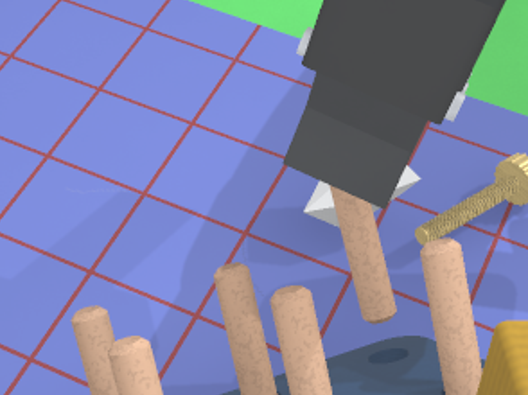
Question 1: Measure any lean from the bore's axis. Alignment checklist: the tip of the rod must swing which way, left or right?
left

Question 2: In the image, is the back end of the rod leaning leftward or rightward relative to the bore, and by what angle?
Leftward, 3°

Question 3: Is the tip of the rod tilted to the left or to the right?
The tip is tilted to the right.
